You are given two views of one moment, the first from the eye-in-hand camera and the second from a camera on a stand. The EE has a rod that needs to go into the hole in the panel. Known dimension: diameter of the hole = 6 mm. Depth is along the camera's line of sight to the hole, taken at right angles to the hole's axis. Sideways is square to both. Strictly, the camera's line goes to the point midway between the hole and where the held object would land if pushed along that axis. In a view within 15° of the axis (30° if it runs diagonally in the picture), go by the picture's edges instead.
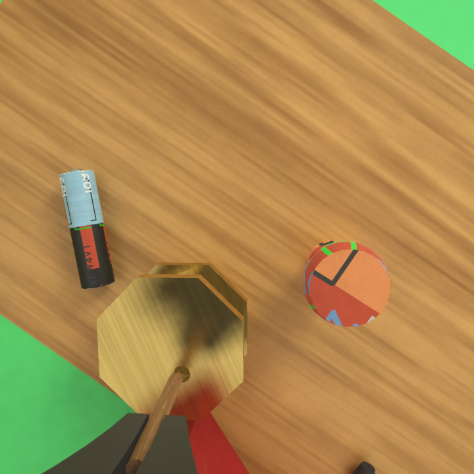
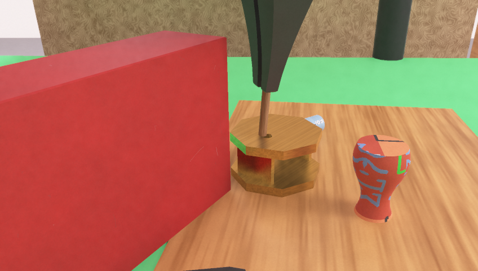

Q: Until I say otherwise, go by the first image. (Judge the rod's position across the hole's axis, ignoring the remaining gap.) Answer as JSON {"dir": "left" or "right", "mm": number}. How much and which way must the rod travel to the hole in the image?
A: {"dir": "right", "mm": 1.1}
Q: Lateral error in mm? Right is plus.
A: -1.1 mm
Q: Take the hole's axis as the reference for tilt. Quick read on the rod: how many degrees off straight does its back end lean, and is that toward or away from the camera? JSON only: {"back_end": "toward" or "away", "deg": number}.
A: {"back_end": "toward", "deg": 4.2}
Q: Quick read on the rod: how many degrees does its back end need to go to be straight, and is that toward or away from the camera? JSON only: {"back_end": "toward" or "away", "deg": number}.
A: {"back_end": "away", "deg": 4.2}
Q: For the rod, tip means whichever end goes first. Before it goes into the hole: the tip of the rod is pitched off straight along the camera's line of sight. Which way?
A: Away from the lens
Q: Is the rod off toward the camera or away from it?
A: away
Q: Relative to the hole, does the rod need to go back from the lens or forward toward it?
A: Forward toward the lens, 2.9 mm.
